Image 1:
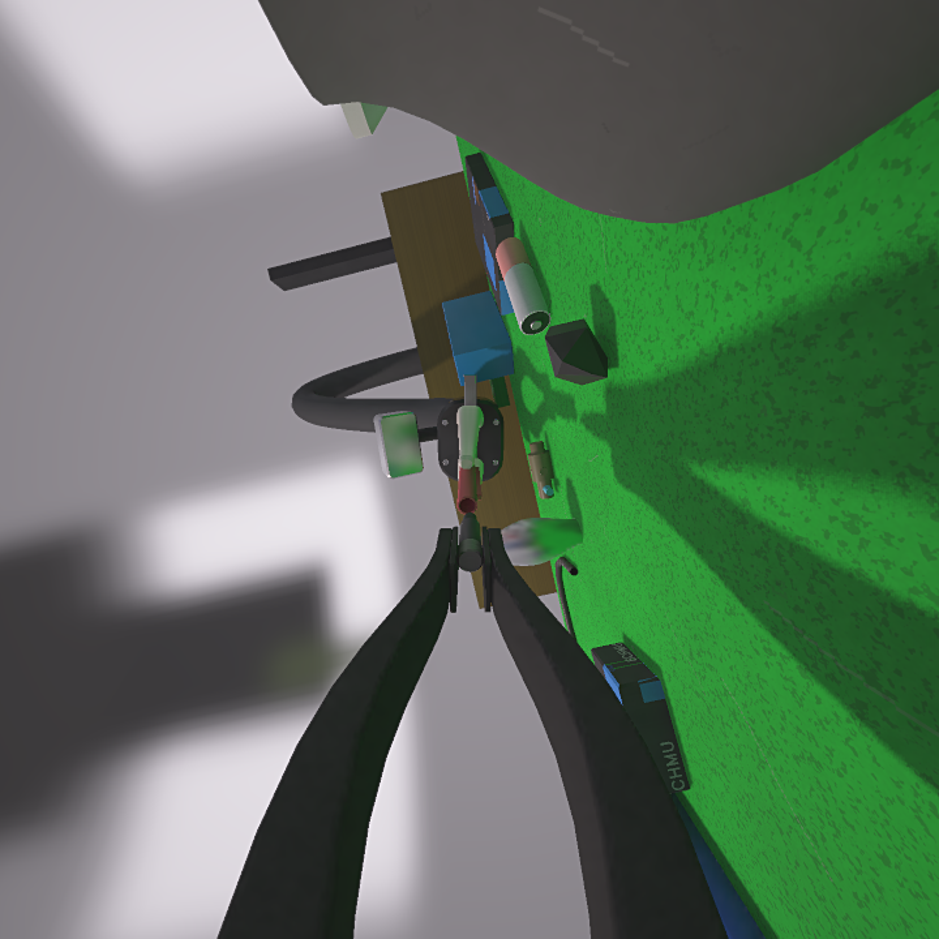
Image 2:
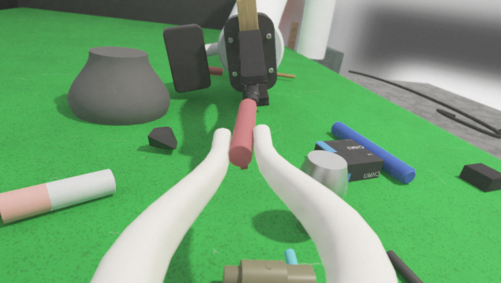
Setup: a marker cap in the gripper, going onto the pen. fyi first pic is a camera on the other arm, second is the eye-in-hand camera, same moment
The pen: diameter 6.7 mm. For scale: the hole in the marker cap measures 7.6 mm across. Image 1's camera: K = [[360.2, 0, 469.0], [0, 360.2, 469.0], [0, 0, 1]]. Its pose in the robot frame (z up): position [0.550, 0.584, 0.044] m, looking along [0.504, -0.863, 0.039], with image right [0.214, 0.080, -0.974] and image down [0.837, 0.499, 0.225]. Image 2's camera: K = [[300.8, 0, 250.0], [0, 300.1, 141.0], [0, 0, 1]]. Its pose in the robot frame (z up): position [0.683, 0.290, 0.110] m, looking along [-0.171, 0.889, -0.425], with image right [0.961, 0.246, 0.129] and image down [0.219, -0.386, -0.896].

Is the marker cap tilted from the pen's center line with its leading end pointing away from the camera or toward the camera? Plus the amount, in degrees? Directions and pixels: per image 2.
0°

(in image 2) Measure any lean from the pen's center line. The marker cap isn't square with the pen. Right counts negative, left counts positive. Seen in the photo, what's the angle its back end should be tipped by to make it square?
-4°

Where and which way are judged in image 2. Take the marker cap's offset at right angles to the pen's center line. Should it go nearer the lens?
No
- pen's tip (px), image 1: [469, 514]
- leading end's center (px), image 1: [467, 505]
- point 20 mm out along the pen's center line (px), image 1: [469, 499]
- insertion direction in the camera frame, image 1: [0.00, 0.26, -0.97]
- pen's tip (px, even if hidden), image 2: [253, 106]
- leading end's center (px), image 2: [248, 106]
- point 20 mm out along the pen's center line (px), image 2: [254, 119]
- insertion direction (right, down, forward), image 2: [-0.02, -0.45, 0.89]
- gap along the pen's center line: 3.2 mm
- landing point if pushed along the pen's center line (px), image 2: [247, 104]
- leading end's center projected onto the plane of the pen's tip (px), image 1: [467, 508]
